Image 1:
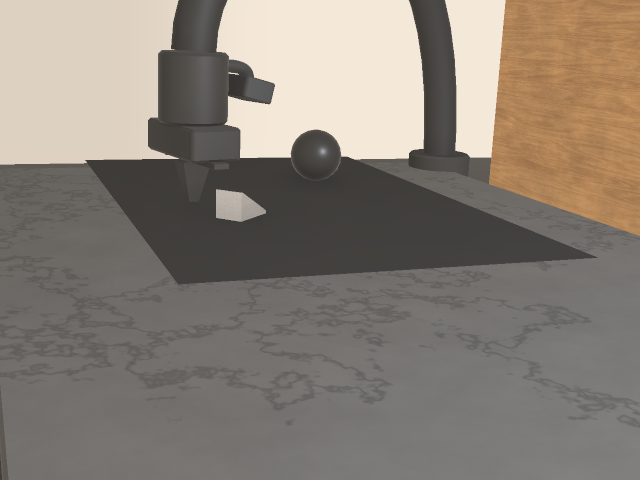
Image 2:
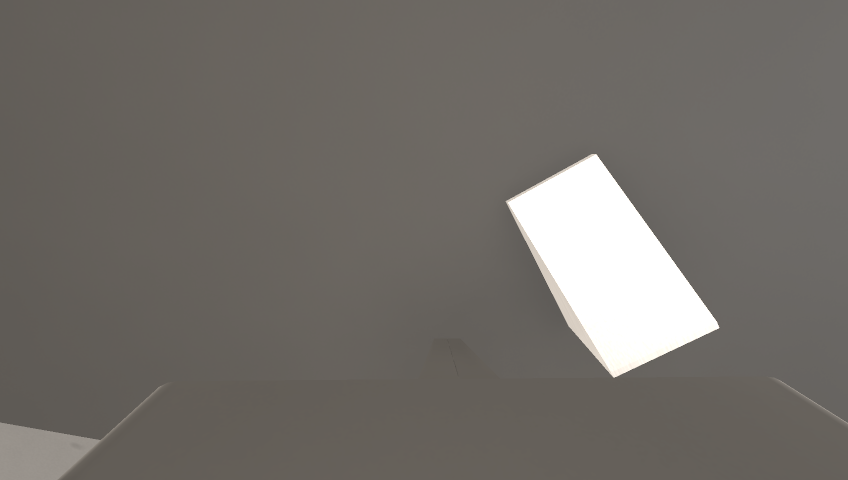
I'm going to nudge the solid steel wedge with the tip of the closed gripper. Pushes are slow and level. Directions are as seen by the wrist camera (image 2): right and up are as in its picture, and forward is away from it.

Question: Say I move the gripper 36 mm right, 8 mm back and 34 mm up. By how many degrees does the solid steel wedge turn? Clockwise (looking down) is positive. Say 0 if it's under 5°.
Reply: 26

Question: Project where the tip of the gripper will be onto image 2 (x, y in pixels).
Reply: [562, 253]

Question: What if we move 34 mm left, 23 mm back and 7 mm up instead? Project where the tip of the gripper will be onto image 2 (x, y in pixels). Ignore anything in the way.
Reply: [327, 354]
